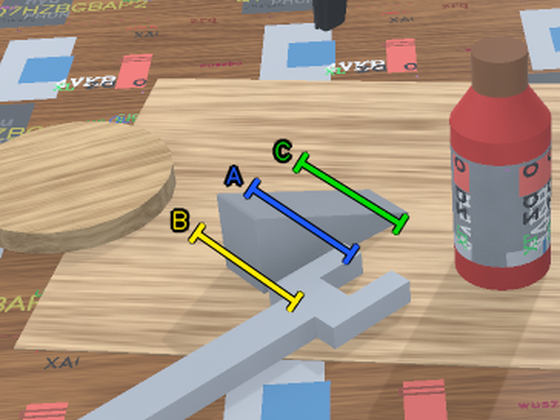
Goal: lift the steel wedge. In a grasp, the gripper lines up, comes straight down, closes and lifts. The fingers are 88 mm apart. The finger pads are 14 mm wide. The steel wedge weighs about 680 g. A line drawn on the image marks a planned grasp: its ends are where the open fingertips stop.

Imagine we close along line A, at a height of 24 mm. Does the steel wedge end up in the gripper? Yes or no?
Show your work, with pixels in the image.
Open fingertips: [252, 188] and [351, 254]
Way in: clear.
The fingers overlap it by 11 mm from their tips.
Width at the pads: 33 mm
Once gripped, the pads press on it head-on.
Weight: about 680 g
Center of mass: [295, 228], 1 mm horizontally from the middle of where it's gripped
The pads can hold that.
Answer: Yes
